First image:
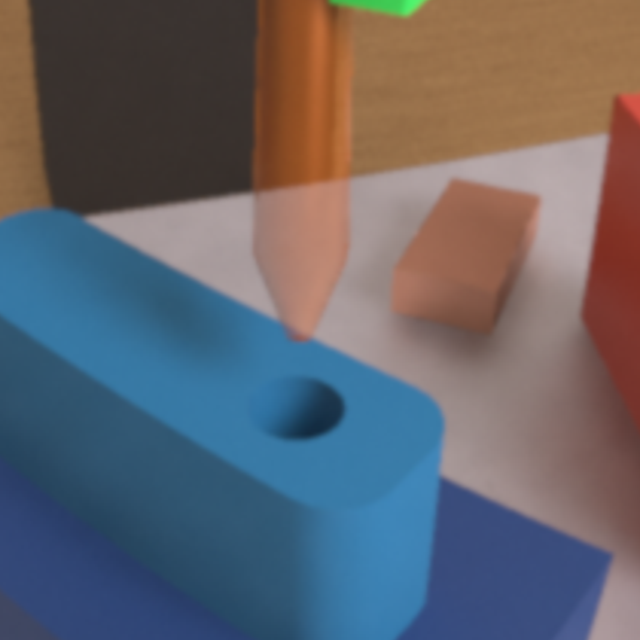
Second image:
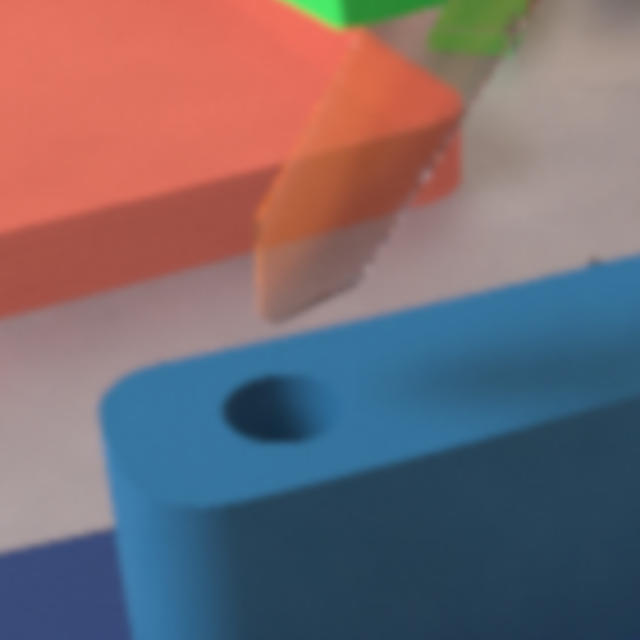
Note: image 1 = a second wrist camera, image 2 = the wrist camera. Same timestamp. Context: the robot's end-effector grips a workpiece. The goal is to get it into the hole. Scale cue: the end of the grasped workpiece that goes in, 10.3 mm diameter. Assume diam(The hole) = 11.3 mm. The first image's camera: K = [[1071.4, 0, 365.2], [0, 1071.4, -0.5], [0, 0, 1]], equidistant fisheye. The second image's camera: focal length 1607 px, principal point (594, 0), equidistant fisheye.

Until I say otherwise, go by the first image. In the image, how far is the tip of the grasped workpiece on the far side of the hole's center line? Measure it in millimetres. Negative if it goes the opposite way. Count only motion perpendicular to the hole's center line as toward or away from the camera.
-0.2
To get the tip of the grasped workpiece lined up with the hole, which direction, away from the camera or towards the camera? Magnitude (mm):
Away, 0.2 mm
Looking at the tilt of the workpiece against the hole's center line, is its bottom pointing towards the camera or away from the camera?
Towards
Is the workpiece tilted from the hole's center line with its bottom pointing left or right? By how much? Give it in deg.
Left, 0.7 degrees
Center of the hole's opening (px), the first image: (296, 407)
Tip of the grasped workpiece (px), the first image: (299, 339)
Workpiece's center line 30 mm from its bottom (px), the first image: (304, 65)
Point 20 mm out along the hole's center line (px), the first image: (296, 265)
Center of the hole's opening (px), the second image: (283, 408)
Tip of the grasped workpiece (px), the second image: (271, 312)
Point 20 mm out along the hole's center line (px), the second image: (270, 213)
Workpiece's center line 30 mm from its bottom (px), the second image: (416, 68)
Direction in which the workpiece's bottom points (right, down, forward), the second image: [-0.48, 0.73, 0.48]
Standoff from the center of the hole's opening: 10.3 mm
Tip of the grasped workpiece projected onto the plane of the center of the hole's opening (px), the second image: (278, 409)
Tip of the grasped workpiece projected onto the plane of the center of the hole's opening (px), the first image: (299, 408)
